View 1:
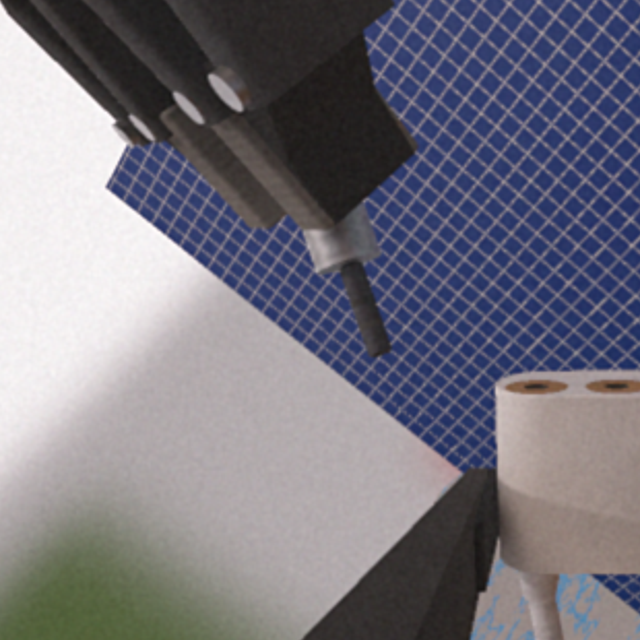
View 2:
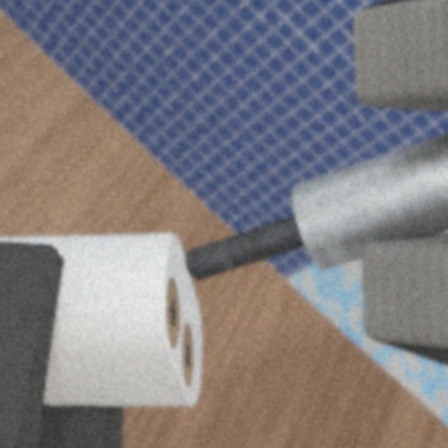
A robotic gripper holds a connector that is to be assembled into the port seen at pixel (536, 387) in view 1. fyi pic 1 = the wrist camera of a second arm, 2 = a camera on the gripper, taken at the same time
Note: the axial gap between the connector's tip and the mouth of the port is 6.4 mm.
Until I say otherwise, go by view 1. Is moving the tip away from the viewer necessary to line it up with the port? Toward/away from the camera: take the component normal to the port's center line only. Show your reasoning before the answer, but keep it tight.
View 1: tip at (381, 355), port at (536, 387)
View 2: tip at (190, 266), port at (172, 313)
Let g be the gap along the axis, d the offset away from view 1's camera, and s the offset to the right in view 1
s ≈ -22.6 mm
In view 1 it looks 5.0 mm out along the axis: 0.98 g + 0.22 d + 0.02 s = 5.0
In view 2 it looks -5.0 mm across the axis (down is positive): -0.93 d + 0.36 s = -5.0
Solving: g = 6.3 mm, d = -3.4 mm
So: yes

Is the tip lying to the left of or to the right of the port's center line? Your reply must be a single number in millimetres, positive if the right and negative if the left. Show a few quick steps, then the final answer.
Tip at (381, 355), port at (536, 387)
Gap along the axis ≈ 6.4 mm
Pushed straight in, it lands at (383, 398)
Its miss has a component of 153.4 px to the left
Scale that way ≈ 6.8 px/mm
Offset = 153.4 / 6.8 = 22.6 mm
So: -22.6

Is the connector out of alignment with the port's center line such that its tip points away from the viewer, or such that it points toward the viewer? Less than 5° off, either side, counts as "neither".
toward

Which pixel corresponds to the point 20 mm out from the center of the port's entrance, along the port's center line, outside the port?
(534, 256)

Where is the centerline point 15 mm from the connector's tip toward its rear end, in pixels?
(347, 257)

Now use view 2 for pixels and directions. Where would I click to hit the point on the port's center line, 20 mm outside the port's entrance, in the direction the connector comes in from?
(321, 309)

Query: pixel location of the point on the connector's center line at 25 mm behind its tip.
(410, 194)

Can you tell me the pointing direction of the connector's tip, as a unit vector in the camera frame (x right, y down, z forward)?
[-0.93, 0.31, 0.21]

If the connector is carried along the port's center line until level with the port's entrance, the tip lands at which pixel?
(133, 267)

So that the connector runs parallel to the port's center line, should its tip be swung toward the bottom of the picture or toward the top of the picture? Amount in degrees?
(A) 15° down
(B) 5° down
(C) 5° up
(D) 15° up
D

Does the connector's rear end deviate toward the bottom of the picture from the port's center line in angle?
no

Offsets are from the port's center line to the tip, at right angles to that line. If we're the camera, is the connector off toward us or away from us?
toward us

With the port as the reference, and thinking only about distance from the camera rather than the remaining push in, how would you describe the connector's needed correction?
Further from the camera
